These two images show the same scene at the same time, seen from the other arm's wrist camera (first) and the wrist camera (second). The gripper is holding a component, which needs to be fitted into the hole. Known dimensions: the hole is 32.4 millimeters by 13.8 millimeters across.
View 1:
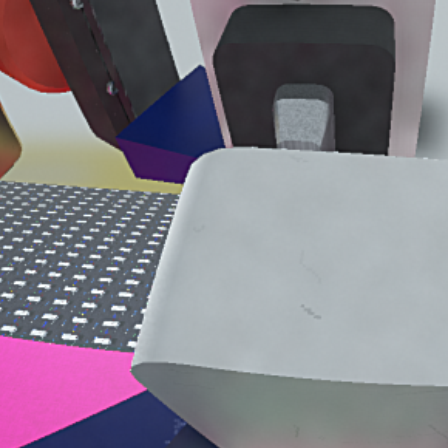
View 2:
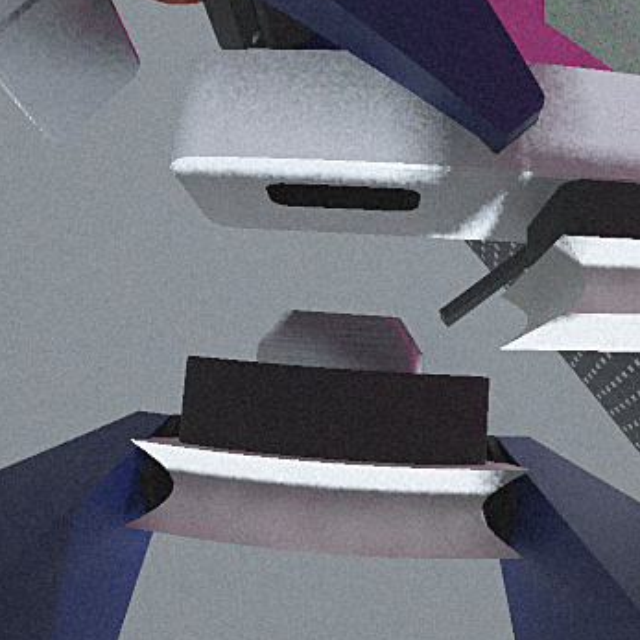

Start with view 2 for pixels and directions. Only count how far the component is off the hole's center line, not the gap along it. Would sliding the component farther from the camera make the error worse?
No

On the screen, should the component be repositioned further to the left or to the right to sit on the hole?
It should be repositioned further to the left.

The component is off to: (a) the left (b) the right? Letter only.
b

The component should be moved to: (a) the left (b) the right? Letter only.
a
